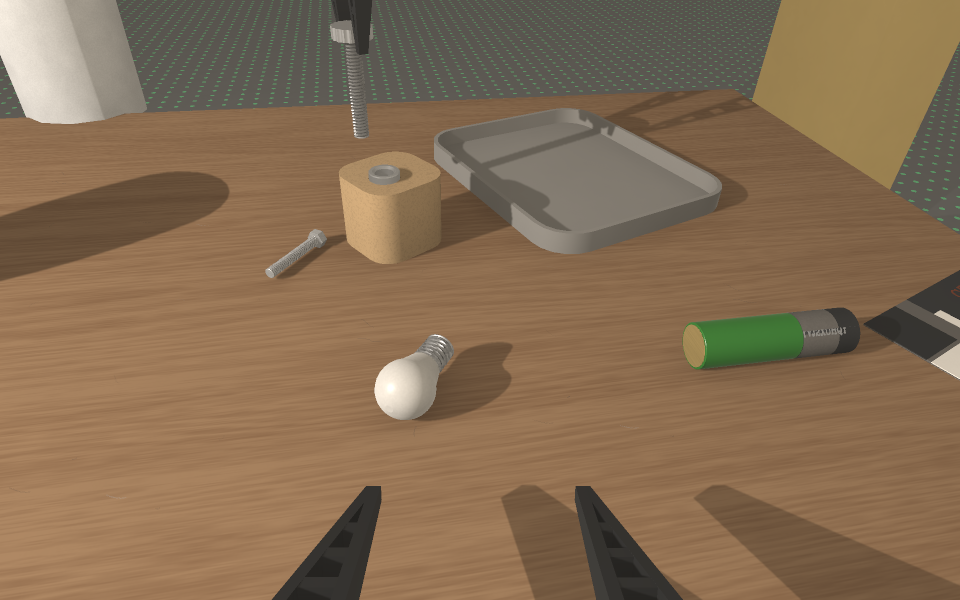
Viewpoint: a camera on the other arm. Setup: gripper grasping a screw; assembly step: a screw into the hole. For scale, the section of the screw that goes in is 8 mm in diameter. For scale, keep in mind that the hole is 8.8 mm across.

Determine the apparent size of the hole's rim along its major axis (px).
19
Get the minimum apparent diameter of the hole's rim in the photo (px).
8
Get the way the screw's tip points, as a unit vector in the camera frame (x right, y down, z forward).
[-0.03, 0.79, 0.61]
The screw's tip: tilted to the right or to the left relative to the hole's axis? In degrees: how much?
0 degrees
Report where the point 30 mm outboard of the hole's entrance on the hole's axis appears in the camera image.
(379,106)
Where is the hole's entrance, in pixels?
(384,170)
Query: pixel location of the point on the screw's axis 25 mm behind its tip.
(357,86)
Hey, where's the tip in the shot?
(361,135)
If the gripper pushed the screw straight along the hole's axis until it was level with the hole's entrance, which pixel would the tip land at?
(361,136)
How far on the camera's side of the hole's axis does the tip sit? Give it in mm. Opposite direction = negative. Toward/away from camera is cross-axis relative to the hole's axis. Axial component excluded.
-42.1
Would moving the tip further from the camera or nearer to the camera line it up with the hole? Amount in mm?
42.1 mm nearer
